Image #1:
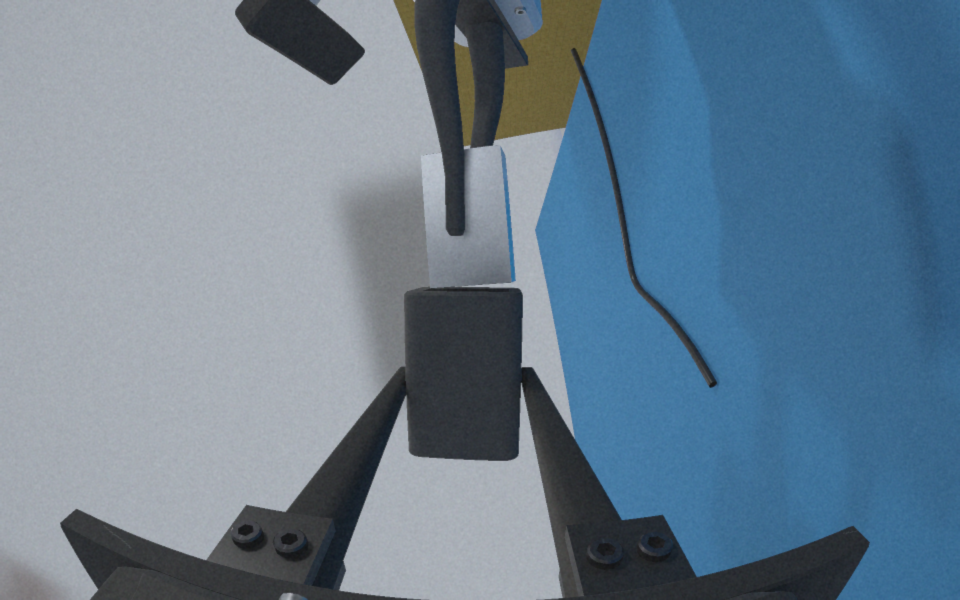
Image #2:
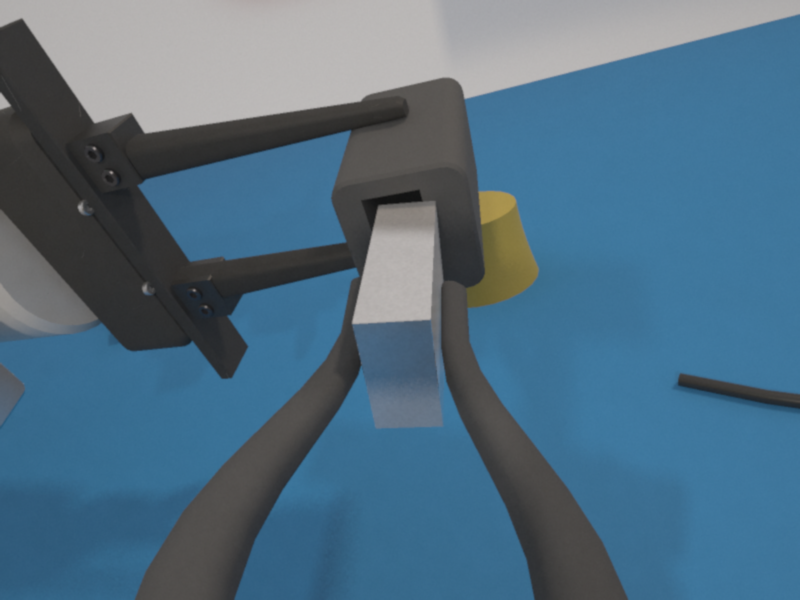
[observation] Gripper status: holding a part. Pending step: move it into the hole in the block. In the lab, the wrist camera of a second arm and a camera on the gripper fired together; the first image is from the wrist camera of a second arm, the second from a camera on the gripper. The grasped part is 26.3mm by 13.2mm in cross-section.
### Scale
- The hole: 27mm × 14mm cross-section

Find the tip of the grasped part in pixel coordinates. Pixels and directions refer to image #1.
(474, 284)
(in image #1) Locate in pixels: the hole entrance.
(467, 290)
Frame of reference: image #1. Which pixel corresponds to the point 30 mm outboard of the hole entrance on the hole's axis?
(468, 198)
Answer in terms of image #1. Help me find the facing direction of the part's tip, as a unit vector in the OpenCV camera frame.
[0.08, 1.00, 0.06]
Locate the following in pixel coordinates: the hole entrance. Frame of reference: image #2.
(403, 242)
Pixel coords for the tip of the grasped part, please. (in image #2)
(413, 251)
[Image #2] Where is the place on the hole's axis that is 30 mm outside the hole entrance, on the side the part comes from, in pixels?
(395, 327)
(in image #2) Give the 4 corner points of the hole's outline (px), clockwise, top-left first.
(360, 200), (419, 189), (442, 280), (390, 288)
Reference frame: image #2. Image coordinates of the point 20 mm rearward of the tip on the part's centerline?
(408, 300)
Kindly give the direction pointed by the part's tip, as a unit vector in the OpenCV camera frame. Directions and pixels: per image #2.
[0.07, -0.59, 0.80]
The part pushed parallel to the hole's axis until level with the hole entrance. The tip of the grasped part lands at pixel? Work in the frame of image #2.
(413, 247)
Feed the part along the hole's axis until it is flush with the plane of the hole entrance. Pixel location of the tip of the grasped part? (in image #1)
(474, 289)
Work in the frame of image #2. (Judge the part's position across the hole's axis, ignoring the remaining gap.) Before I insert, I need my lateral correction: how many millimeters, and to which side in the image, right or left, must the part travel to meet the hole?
2 mm, left
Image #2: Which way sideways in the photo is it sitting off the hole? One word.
right
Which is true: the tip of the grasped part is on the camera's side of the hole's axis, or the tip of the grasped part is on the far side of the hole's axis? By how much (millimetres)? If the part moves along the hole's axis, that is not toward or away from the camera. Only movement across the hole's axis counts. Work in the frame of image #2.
1 mm to the far side
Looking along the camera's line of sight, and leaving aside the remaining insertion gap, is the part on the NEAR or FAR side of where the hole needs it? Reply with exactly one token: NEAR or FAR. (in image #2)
FAR
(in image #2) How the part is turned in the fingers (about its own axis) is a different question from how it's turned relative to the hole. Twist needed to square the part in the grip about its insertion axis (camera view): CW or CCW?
CW
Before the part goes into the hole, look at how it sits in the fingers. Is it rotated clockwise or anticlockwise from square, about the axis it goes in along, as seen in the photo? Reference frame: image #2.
It's rotated anticlockwise from square.
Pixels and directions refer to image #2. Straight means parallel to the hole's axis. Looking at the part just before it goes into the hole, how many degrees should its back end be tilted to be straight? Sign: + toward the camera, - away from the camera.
-5°
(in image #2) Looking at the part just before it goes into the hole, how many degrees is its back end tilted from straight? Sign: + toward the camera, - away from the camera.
+5°
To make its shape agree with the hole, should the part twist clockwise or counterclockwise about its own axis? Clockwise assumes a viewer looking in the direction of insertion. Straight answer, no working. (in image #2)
counterclockwise
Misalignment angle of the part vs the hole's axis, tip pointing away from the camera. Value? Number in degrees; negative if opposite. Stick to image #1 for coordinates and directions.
-1
